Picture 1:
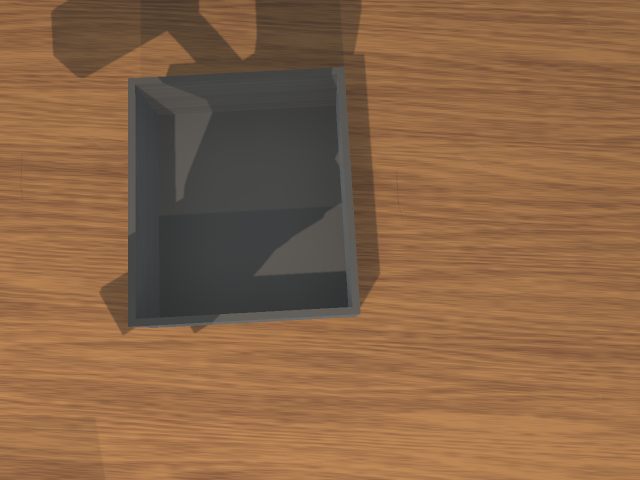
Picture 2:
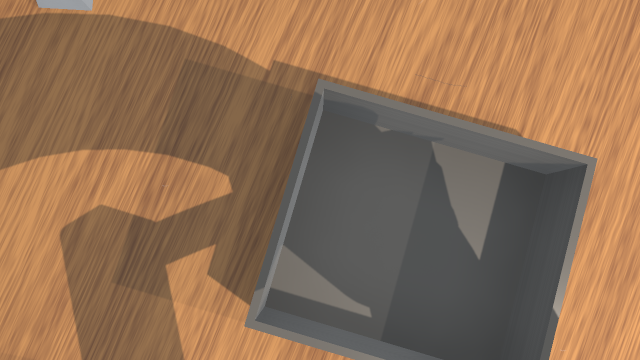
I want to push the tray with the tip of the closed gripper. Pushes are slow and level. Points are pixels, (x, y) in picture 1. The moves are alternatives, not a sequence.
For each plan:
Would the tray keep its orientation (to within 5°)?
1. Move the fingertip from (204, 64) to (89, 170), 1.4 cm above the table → No.
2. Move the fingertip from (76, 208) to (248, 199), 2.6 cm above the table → Yes.
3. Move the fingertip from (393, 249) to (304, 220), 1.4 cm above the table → Yes.
